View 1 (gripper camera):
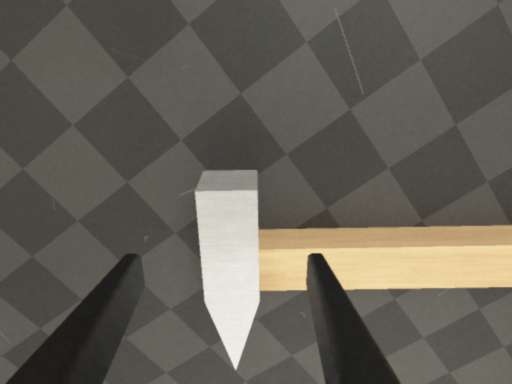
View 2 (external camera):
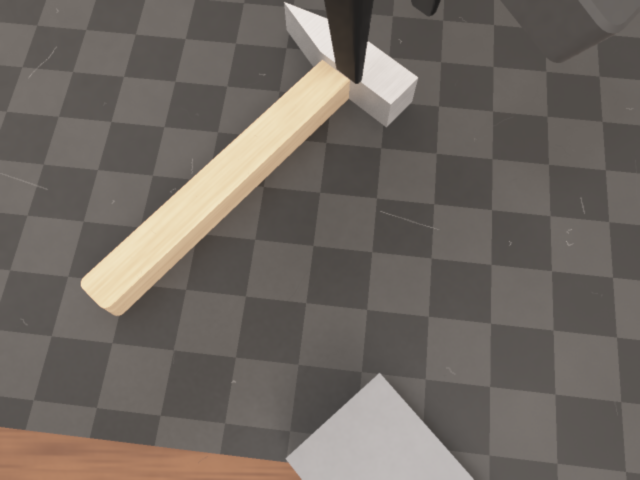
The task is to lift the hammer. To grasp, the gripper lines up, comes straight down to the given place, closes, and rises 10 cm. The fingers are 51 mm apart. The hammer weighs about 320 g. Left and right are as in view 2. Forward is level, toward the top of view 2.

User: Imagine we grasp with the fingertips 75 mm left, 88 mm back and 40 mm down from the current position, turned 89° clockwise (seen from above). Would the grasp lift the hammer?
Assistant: No
